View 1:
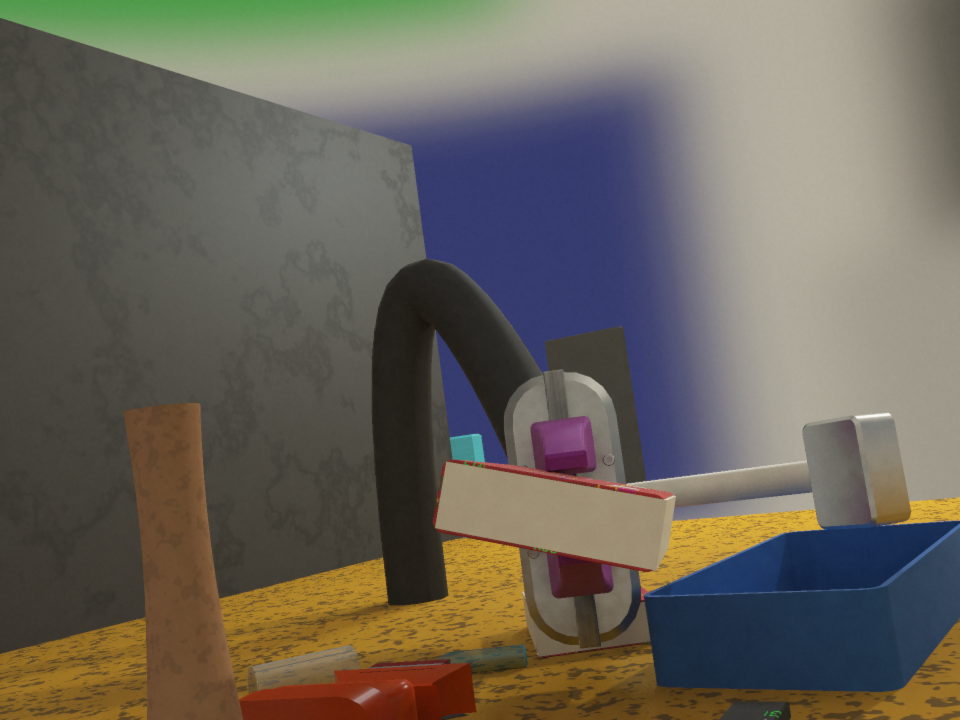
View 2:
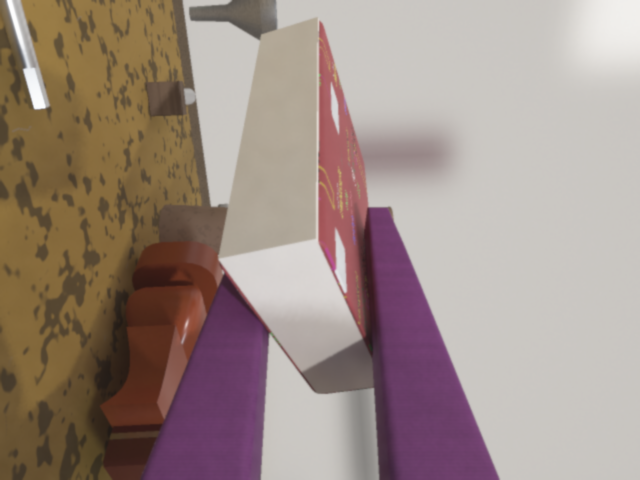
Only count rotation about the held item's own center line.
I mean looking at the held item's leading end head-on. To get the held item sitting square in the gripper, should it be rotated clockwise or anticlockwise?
anticlockwise

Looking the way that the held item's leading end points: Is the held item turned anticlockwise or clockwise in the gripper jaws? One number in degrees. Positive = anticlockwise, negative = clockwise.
+17

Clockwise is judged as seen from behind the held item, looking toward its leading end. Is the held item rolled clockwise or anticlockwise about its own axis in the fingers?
anticlockwise

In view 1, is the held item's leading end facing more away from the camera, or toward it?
toward
